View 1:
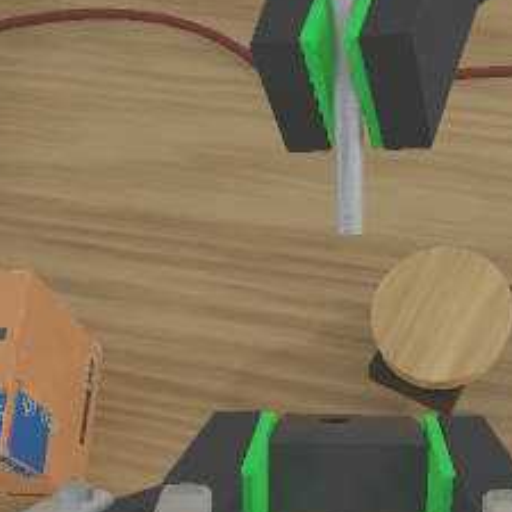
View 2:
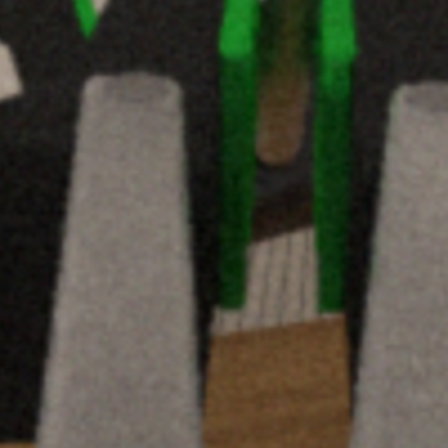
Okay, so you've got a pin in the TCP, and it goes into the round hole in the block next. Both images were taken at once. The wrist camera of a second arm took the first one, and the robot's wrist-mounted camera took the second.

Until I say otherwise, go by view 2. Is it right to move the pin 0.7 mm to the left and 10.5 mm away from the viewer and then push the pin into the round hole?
No. Swing the pin's rear end 2 degrees to the left, pivoting on its tip. Then make that move, and guide it straight in.
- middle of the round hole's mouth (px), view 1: (334, 419)
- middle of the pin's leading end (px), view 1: (350, 234)
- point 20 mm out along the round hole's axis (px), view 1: (335, 314)
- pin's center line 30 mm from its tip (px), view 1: (347, 63)
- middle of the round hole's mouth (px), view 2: (269, 149)
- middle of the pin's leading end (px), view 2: (275, 140)
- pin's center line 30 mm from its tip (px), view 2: (287, 37)
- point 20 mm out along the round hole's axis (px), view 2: (269, 99)
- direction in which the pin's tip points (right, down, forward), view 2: [-0.05, 0.36, 0.93]
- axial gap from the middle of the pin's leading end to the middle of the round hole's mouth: 34.6 mm
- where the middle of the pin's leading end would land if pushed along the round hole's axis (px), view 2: (274, 222)
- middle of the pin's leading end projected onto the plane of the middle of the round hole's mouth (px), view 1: (347, 410)

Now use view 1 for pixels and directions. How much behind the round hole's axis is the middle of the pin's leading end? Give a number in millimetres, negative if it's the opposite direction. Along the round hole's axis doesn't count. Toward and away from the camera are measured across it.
10.2

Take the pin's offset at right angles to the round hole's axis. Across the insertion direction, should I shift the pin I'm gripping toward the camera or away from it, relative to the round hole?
I should shift it toward the camera.

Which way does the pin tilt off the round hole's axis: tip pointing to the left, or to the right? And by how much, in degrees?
right, 2 degrees

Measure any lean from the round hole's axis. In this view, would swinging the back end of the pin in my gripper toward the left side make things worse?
Yes
